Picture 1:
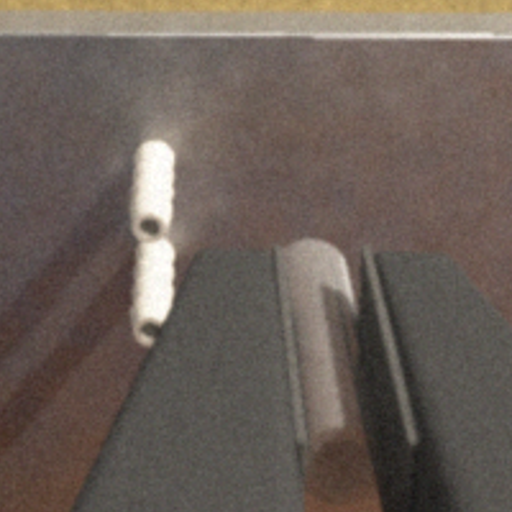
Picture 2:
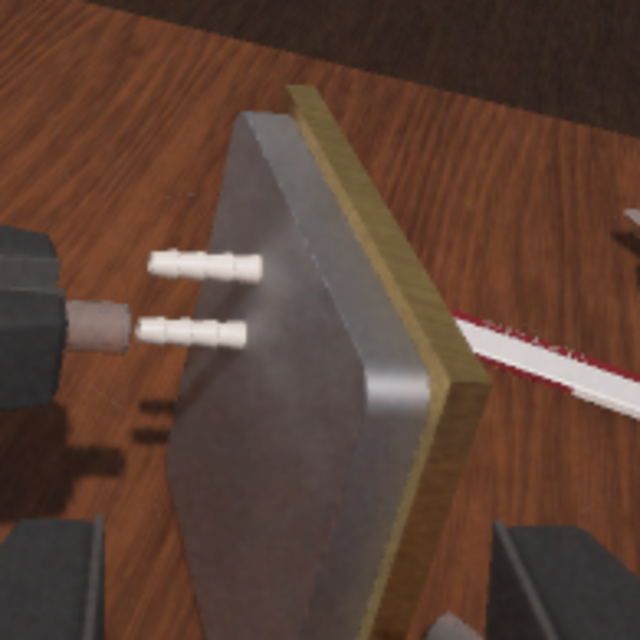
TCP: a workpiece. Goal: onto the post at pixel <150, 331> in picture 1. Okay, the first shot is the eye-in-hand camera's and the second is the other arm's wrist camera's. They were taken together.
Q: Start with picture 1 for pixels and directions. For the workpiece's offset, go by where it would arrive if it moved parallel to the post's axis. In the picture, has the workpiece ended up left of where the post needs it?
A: No
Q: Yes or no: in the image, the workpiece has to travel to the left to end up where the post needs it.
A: Yes
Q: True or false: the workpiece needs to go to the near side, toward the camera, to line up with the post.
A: False
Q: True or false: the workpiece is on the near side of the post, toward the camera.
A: True
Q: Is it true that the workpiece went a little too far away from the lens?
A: No
